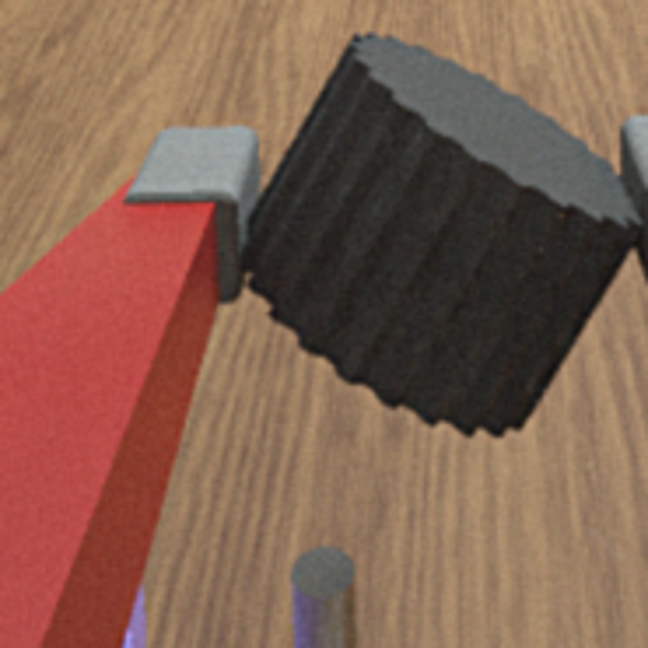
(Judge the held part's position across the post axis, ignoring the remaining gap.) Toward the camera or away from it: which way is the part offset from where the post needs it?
Away
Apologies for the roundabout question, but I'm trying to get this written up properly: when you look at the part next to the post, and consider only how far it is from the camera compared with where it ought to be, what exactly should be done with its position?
Move it closer to the camera
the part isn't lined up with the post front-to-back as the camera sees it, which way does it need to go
forward, toward the camera
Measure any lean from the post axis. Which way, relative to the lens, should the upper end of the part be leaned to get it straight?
Toward the lens
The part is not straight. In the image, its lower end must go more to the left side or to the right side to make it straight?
right
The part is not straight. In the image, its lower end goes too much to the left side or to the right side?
left
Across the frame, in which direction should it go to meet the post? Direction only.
left
